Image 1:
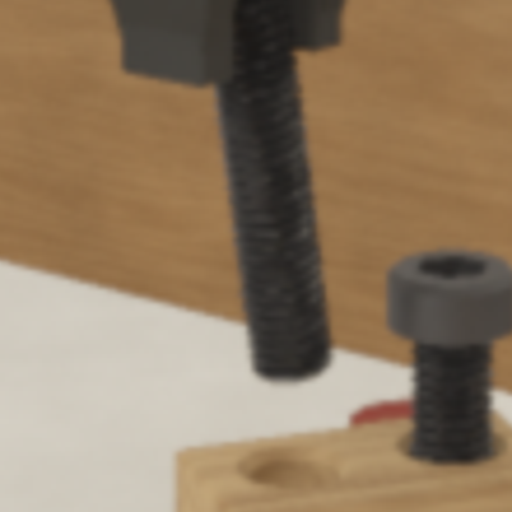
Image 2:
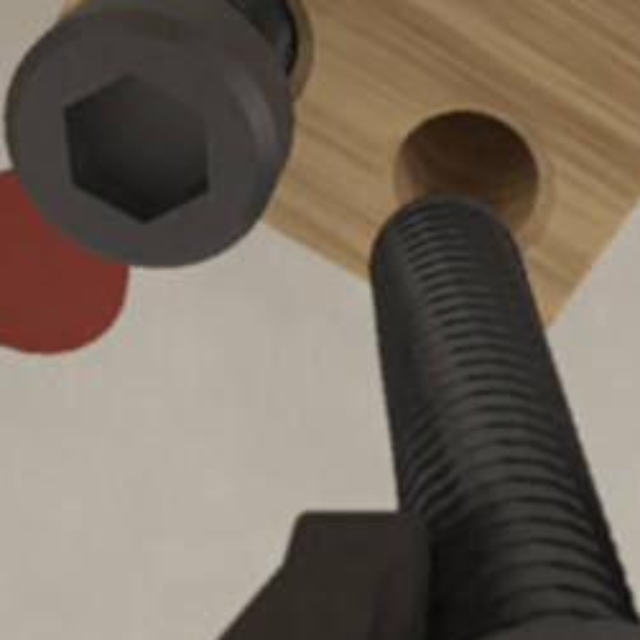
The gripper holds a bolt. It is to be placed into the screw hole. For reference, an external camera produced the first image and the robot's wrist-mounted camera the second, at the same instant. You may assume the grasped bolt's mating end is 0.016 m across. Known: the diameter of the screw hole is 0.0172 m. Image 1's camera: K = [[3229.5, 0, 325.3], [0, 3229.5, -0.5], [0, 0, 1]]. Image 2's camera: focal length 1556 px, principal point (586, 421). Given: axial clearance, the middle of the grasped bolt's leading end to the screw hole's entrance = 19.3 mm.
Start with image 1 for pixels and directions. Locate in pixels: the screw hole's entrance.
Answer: (293, 466)

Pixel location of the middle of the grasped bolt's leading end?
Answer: (292, 365)

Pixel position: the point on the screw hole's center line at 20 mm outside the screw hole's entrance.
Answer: (292, 364)

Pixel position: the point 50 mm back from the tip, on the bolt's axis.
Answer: (261, 116)

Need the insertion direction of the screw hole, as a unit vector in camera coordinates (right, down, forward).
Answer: [0.01, 0.97, 0.23]

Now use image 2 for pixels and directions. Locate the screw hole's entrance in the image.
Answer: (464, 187)

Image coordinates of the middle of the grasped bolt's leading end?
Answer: (443, 261)

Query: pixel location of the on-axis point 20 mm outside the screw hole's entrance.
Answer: (451, 258)

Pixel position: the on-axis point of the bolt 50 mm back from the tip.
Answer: (501, 519)

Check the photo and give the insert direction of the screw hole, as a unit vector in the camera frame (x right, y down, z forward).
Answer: [0.00, -0.50, 0.87]

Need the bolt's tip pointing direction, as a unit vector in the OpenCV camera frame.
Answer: [-0.17, -0.49, 0.86]

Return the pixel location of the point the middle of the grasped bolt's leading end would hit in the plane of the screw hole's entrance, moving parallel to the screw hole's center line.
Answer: (457, 192)

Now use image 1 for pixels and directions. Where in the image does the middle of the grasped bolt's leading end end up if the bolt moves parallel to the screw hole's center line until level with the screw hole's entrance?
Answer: (293, 464)

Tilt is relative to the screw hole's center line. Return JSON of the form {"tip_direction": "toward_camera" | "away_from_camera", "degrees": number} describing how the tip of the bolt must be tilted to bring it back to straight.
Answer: {"tip_direction": "toward_camera", "degrees": 8}

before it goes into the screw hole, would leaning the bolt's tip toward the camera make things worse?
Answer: no

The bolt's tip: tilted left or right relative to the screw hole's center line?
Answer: Right

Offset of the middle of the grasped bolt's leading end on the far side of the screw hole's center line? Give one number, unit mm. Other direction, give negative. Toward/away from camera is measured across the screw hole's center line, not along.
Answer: 1.1

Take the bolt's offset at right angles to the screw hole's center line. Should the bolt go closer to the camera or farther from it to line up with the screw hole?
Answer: Closer
